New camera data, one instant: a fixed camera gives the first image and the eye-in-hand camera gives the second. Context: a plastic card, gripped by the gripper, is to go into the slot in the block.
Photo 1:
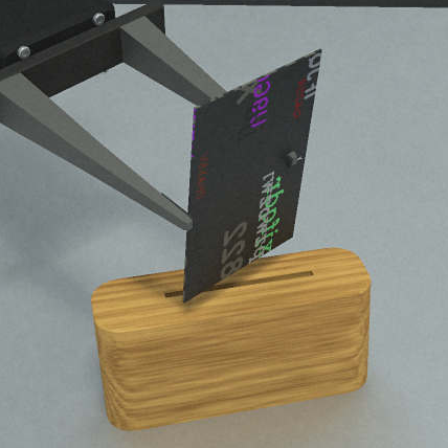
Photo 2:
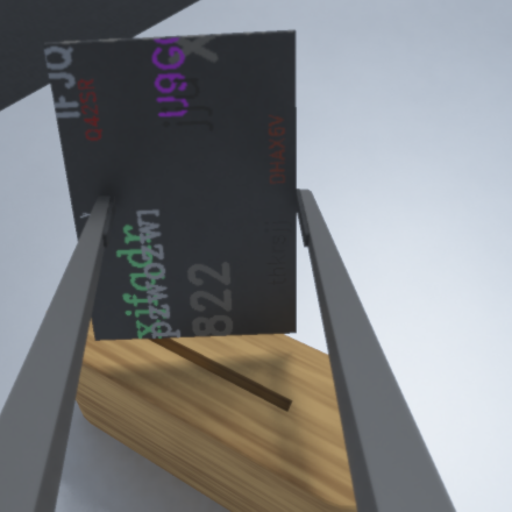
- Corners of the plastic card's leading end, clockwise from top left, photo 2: (100, 338), (291, 331), (291, 334), (100, 341)
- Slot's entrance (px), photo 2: (195, 357)
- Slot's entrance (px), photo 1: (239, 284)
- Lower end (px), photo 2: (195, 336)
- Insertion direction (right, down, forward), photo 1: [0.01, 0.86, 0.51]
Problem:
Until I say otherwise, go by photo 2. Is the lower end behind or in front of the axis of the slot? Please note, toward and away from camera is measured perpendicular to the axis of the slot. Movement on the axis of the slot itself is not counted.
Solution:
Behind
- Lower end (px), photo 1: (239, 268)
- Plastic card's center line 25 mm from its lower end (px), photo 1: (245, 219)
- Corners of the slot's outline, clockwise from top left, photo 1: (164, 293), (311, 270), (313, 275), (165, 297)
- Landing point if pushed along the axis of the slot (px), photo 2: (199, 352)
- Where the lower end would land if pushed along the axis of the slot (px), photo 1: (240, 286)
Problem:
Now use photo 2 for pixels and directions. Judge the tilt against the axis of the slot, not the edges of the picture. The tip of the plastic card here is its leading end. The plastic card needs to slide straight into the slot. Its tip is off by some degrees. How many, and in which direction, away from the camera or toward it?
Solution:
12 degrees, toward the camera.
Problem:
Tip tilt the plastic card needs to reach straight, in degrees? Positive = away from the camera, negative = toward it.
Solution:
+12°
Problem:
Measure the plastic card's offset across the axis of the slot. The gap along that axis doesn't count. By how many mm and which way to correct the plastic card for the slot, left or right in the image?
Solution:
1.2 mm left
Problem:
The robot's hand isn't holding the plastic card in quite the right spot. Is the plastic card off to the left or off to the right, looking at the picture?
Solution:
It's off to the right.
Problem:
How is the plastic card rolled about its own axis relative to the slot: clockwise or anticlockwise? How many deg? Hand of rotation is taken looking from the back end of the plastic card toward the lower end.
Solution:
31° anticlockwise
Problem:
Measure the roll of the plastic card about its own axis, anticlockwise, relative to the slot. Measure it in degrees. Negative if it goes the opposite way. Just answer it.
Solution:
+31
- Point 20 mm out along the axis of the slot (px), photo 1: (237, 239)
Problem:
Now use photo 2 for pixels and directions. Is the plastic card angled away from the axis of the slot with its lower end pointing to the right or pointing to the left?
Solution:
Left
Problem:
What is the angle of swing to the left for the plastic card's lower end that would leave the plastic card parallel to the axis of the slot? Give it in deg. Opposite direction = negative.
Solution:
-5
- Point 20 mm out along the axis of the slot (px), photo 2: (186, 316)
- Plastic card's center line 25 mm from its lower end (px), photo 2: (189, 262)
